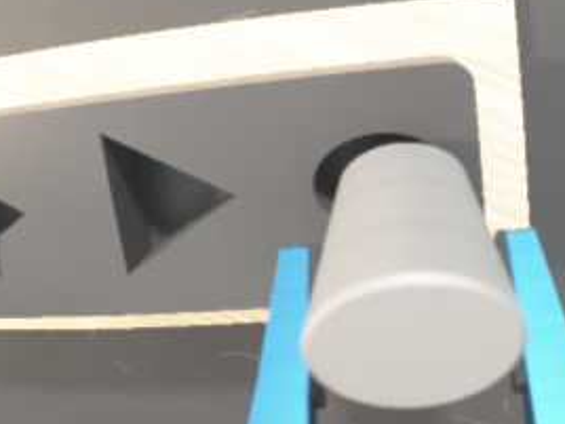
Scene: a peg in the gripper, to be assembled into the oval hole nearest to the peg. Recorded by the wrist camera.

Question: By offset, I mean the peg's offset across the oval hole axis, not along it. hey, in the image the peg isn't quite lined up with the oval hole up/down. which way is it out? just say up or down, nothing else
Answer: up

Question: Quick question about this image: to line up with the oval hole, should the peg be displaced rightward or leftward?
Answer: It should be displaced leftward.

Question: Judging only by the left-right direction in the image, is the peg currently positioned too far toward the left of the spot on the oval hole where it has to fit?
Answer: No

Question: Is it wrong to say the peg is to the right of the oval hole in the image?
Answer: No
